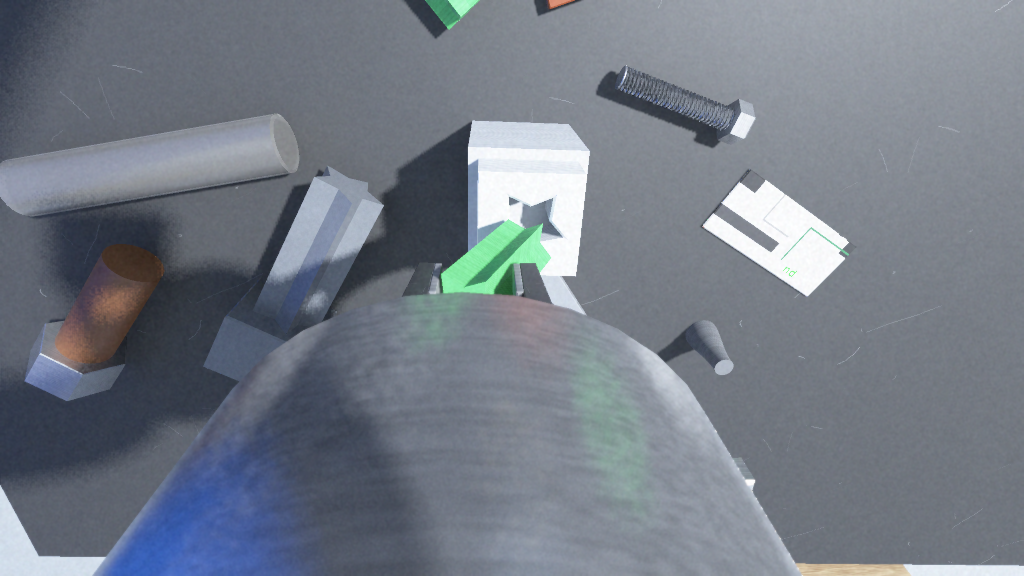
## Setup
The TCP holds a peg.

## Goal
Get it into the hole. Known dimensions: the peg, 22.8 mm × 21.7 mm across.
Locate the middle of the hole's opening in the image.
[529, 227]

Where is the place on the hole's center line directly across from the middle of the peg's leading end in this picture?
[530, 232]

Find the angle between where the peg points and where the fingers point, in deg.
22°

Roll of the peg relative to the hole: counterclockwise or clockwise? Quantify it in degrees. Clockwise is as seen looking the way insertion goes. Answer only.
counterclockwise, 1°

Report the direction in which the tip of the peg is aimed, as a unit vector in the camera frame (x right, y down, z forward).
[0.33, -0.39, 0.86]

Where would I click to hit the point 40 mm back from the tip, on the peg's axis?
[487, 283]

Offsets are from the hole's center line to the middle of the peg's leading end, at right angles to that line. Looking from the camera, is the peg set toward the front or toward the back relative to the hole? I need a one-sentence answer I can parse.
It is set toward the back.

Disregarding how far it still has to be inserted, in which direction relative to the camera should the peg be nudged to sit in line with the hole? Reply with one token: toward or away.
toward

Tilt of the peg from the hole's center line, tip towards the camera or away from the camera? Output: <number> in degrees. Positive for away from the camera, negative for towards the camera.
7

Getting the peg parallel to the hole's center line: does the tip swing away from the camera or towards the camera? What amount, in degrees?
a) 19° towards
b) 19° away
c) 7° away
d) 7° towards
d

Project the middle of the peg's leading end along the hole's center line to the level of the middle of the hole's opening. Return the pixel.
[523, 239]

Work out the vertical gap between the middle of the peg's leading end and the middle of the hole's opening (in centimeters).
0.59 cm

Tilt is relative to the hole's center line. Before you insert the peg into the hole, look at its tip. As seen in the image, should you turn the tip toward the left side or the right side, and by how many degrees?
The left side, 21 degrees

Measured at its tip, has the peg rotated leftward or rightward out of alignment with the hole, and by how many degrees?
Rightward, 21°

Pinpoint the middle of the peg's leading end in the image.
[524, 244]
